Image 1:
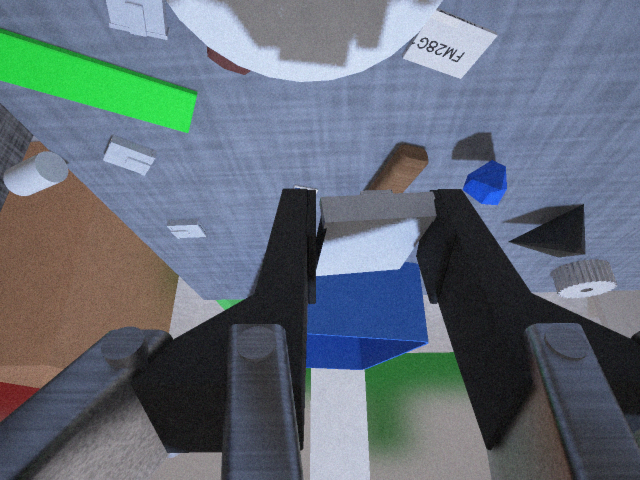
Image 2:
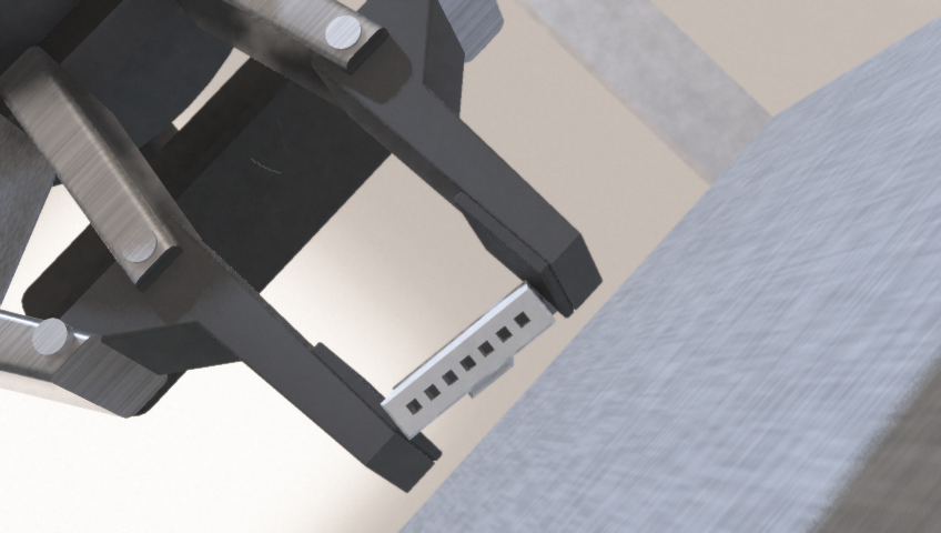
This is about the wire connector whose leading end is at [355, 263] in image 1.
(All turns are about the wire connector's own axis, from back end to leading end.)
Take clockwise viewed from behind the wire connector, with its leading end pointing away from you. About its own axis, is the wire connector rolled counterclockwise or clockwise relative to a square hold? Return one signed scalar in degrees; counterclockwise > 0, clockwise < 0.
8.1

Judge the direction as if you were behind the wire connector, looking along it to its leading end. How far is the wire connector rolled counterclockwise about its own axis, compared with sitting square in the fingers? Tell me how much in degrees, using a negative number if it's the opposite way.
8.1

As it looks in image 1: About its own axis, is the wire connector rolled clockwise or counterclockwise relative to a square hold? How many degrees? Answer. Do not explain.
Counterclockwise, 8.1°

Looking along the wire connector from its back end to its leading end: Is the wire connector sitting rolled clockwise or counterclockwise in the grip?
Counterclockwise
